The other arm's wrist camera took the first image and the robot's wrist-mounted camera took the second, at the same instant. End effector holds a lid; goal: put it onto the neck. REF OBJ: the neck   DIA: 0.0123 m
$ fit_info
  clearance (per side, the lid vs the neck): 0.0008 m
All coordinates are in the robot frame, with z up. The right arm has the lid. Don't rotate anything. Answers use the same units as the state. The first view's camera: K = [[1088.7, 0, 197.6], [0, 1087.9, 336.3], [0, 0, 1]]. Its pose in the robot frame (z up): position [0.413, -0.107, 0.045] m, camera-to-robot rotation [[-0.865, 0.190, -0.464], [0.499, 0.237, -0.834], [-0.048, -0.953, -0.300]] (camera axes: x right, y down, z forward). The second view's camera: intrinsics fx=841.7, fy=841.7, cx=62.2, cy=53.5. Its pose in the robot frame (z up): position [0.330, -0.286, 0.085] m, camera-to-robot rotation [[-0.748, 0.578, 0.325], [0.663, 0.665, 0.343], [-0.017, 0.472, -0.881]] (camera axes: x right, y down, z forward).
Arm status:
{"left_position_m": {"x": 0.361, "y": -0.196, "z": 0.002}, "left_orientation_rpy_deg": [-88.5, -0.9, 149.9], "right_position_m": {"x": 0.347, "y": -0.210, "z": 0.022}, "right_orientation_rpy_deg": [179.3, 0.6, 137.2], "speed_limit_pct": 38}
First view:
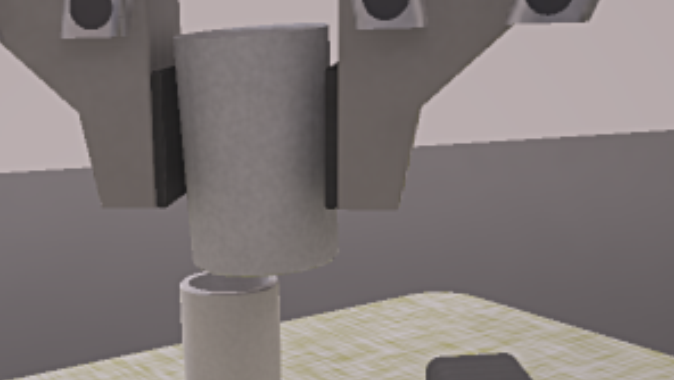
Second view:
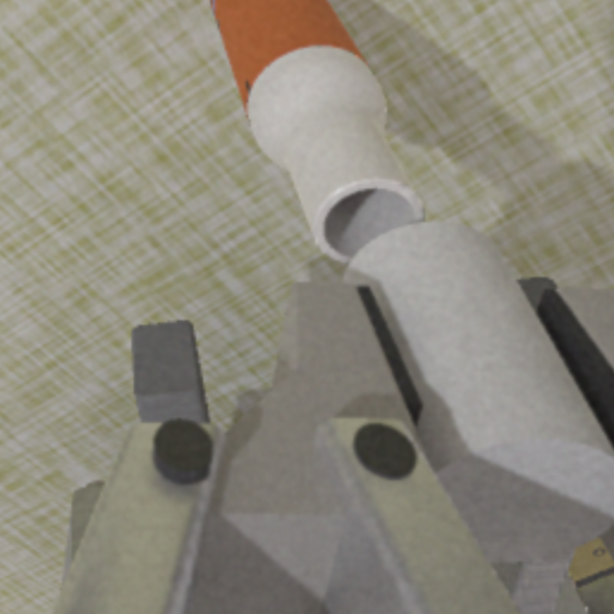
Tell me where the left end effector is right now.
{"x": 0.361, "y": -0.196, "z": 0.002}
